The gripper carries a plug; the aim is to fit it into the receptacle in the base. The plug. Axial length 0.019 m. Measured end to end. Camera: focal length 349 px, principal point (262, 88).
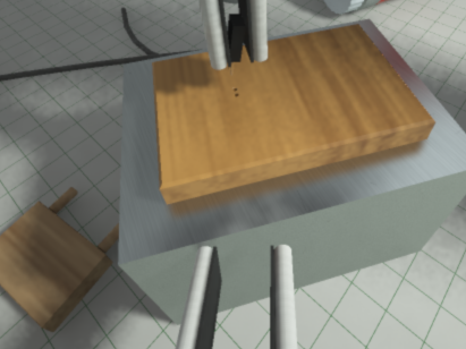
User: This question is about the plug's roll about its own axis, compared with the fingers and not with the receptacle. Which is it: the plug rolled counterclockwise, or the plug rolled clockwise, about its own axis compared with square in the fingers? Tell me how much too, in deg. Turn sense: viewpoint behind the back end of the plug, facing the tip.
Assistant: Hard to tell from this view: probably between 8.0° clockwise and 26.0° counterclockwise. I'd look again from closer, or from another side.
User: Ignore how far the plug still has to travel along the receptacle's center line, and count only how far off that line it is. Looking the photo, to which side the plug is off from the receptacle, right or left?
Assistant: Left
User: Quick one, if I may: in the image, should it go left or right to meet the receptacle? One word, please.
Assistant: right
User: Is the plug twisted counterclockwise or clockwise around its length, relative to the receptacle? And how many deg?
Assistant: Can't tell exactly from this view: probably between 24.0° clockwise and 10.0° counterclockwise. I'd look again from closer, or from another side.
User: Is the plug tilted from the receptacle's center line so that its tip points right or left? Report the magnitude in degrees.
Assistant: 11.0° left
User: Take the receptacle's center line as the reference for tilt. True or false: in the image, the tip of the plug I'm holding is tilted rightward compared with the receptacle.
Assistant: False
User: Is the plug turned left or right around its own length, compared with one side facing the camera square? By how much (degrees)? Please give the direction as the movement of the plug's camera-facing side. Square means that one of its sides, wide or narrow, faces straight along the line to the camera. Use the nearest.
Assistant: Hard to tell from this view: probably between 6.0° right and 41.0° right. I'd look again from closer, or from another side.
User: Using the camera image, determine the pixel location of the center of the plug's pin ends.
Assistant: (230, 71)
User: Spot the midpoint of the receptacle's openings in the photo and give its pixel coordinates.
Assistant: (235, 92)
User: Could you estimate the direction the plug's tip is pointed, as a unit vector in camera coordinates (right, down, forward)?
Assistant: [-0.16, 0.72, 0.68]
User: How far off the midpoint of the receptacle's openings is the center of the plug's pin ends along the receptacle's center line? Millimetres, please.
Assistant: 8.6 mm
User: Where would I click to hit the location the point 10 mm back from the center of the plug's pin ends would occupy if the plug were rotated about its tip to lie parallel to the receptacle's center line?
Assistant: (227, 46)
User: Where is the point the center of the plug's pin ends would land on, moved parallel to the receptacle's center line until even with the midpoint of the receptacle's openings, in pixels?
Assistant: (233, 90)
